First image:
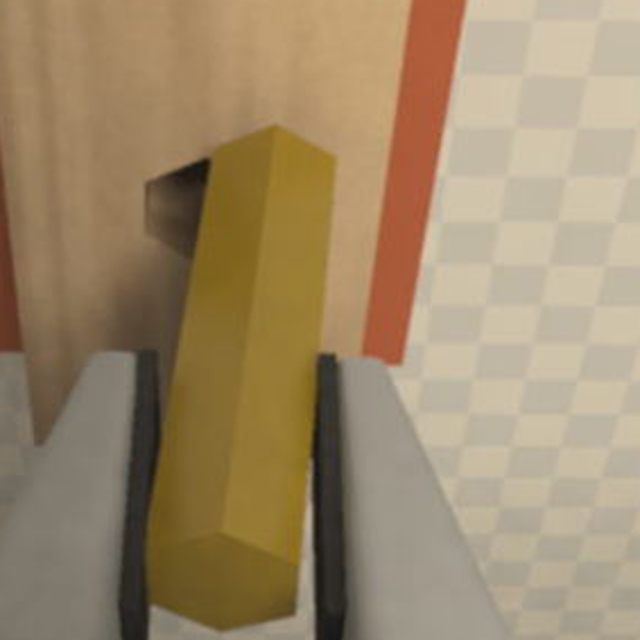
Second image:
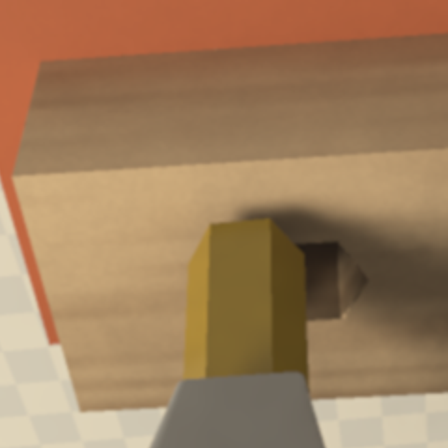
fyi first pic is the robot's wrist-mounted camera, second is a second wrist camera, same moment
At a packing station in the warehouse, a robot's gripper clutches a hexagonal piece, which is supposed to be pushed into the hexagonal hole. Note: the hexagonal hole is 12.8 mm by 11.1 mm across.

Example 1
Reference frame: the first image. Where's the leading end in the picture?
(274, 180)

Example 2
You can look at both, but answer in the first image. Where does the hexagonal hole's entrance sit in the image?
(204, 213)

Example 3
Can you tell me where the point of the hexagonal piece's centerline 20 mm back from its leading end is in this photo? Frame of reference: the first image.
(252, 342)

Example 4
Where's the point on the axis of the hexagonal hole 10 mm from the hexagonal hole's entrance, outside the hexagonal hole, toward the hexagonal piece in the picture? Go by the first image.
(201, 287)

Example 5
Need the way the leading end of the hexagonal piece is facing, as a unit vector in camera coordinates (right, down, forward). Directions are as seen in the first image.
[0.09, -0.76, 0.64]

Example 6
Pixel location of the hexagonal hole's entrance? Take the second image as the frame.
(310, 284)

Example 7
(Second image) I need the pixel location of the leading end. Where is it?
(245, 259)

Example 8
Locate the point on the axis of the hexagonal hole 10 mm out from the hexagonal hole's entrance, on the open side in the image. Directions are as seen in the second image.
(311, 346)

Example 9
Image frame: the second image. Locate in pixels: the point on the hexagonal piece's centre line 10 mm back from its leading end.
(245, 328)

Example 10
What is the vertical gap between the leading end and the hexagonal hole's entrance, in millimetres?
2.7

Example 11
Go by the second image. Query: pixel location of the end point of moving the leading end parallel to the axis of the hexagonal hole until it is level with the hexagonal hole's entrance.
(246, 243)

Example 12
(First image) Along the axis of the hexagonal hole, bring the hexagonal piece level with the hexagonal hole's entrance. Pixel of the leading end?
(274, 160)

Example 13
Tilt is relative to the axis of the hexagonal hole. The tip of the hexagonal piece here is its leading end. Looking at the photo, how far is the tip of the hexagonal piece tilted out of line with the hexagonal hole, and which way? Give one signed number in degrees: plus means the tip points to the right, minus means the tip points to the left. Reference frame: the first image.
5°

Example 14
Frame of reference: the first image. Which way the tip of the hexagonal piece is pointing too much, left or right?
It points too much to the right.

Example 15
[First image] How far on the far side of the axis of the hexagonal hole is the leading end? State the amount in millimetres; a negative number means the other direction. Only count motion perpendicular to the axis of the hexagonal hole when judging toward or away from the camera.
-6.4

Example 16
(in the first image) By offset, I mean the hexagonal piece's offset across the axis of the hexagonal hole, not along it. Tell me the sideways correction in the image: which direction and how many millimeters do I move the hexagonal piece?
Left, 6.2 mm
